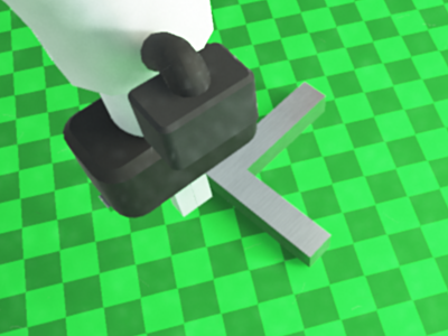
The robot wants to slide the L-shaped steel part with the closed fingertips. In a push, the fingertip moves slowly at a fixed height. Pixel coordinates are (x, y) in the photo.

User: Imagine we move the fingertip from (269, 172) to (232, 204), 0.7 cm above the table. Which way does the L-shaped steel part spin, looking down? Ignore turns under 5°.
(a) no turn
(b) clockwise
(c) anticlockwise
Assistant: a
